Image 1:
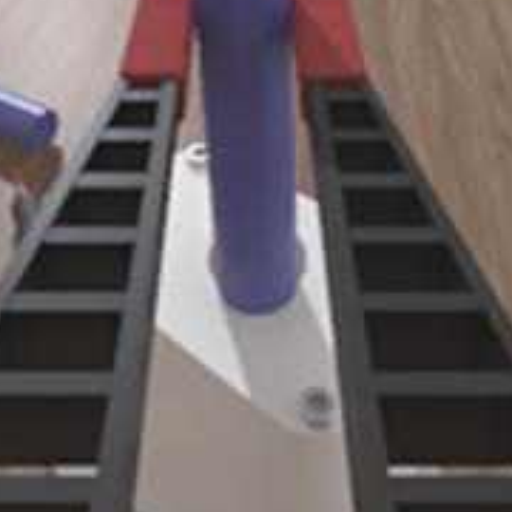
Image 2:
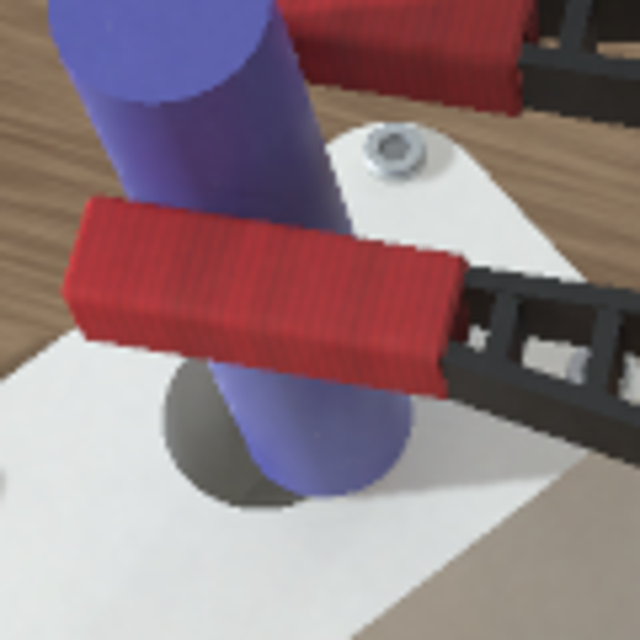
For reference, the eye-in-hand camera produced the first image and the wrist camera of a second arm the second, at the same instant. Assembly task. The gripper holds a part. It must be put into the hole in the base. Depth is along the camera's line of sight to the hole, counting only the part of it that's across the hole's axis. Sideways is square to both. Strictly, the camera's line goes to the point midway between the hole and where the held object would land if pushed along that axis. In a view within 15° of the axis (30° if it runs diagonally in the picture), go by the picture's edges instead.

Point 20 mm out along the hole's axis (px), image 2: (230, 321)
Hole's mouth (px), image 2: (267, 412)
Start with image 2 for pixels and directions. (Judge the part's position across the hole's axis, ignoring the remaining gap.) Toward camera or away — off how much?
3.4 mm toward the camera.
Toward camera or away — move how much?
3.4 mm away from the camera.
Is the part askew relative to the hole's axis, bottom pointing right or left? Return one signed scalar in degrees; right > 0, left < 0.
1
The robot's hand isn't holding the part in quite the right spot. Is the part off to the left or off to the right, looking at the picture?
It's off to the right.
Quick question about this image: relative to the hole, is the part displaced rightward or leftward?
It's displaced rightward.
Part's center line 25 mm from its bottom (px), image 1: (251, 174)
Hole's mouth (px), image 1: (257, 257)
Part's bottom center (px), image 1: (257, 278)
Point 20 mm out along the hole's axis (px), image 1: (257, 177)
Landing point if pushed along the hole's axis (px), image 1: (257, 284)
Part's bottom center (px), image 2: (328, 419)
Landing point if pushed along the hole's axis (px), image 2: (330, 424)
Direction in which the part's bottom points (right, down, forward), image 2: [0.01, 0.31, 0.95]
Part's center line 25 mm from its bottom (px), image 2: (285, 311)
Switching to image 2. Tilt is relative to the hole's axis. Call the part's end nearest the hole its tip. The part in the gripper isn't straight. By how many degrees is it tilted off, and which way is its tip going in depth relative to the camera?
2°, tip away from the camera
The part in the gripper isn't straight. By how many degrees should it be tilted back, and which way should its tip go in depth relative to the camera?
2°, tip toward the camera
